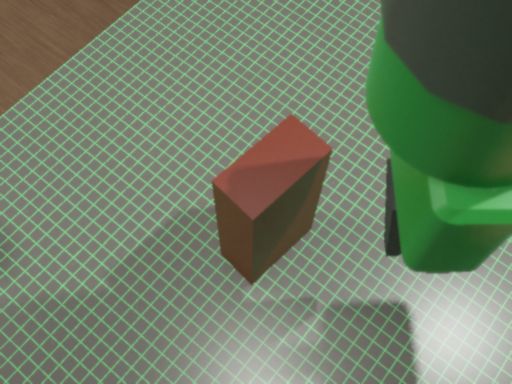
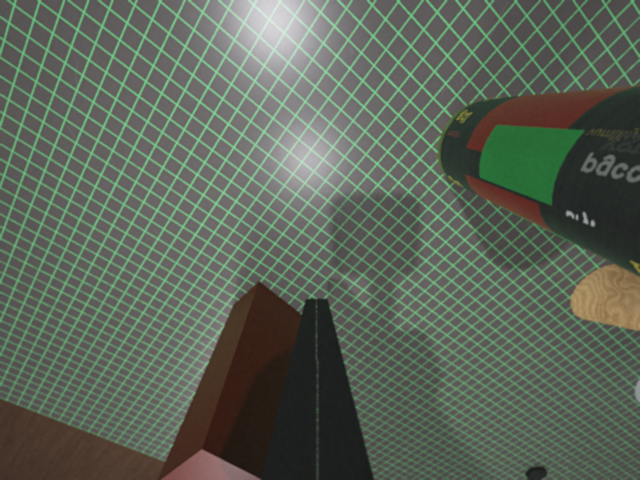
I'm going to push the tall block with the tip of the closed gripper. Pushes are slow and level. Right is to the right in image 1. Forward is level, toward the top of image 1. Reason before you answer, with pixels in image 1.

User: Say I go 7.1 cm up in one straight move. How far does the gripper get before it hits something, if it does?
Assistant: Path of the gripper's tip: (390, 249) to (424, 197)
Height above the table: 7.8 cm to 14.9 cm
Nothing is in the way.
Answer: All the way
